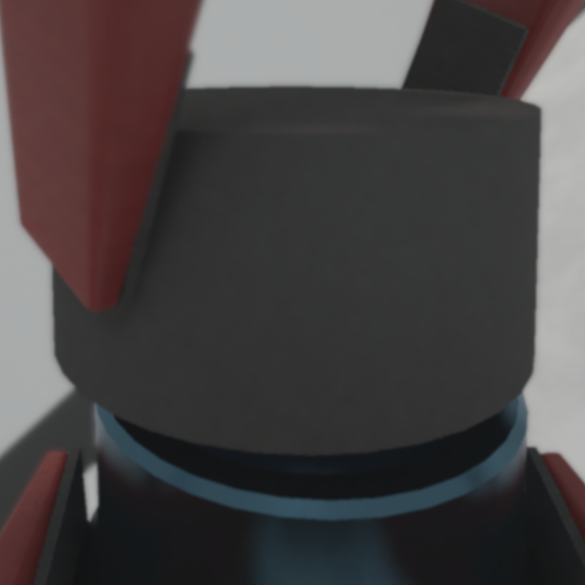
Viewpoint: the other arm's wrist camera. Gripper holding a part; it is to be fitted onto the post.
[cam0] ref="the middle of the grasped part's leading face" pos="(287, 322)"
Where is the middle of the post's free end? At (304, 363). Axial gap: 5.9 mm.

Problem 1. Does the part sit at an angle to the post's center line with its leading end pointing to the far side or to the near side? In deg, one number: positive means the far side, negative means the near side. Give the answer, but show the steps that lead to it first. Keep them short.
Leading end at (287, 322)
20 mm back along its center line: (287, 162)
If it were straight, that would be at (288, 163)
The difference has a component of 1.3 px to the far side
At about 1.76 px/mm, that's 1.3 / 1.76 = 0.7 mm
Its tail end leans asin(0.7 / 20) = 2° that way, so its leading end points to the near side
=> -2

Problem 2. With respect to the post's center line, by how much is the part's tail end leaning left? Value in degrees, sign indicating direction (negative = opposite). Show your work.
Leading end at (287, 322)
20 mm back along its center line: (287, 162)
If it were straight, that would be at (288, 163)
The difference has a component of 1.0 px left
At about 8.26 px/mm, that's 1.0 / 8.26 = 0.1 mm
Its tail end leans asin(0.1 / 20) = 0° that way
=> 0

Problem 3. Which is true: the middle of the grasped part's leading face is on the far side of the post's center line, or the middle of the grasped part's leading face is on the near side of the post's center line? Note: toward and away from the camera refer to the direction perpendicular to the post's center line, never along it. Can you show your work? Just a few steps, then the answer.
Leading end at (287, 322), post at (304, 363)
Gap along the axis ≈ 5.9 mm
Pushed straight on, it lands at (287, 367)
Its miss has a component of 4.1 px to the near side
Scale that way ≈ 3.96 px/mm
Offset = 4.1 / 3.96 = 1.0 mm
=> Near side

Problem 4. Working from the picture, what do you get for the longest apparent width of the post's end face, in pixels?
416 px

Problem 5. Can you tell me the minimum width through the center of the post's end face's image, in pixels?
212 px

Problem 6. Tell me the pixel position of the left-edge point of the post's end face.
(110, 355)

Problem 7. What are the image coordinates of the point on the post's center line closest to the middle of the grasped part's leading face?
(304, 319)
